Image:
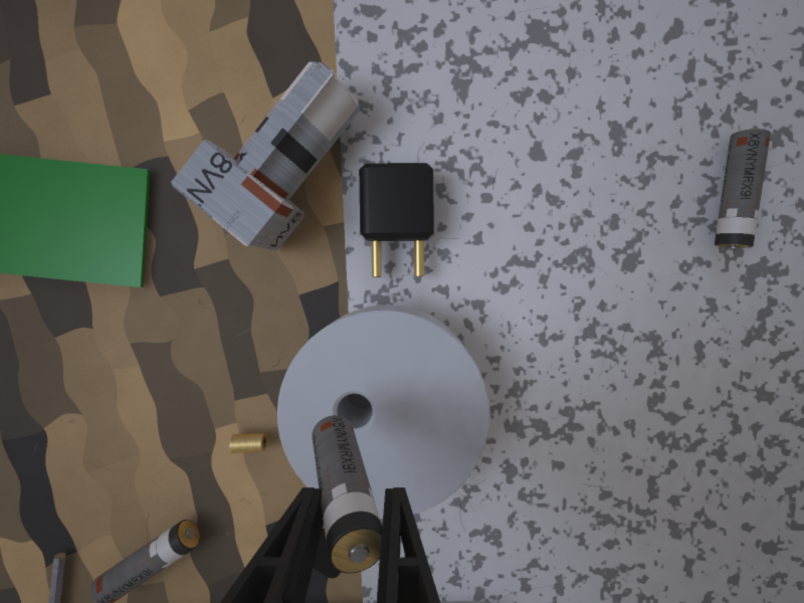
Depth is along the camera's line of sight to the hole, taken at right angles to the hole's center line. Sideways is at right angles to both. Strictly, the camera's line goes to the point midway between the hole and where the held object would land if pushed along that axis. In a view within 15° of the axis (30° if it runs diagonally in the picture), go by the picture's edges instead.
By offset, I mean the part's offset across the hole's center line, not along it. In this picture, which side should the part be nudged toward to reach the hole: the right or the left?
It should be nudged toward the right.

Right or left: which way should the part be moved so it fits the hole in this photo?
right

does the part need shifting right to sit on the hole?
yes

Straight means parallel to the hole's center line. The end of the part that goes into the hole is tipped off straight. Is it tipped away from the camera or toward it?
toward

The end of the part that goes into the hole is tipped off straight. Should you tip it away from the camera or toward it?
away

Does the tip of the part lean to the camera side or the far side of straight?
It leans to the camera side, by 6°.

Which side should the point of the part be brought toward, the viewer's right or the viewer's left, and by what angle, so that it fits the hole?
The viewer's right, 21°
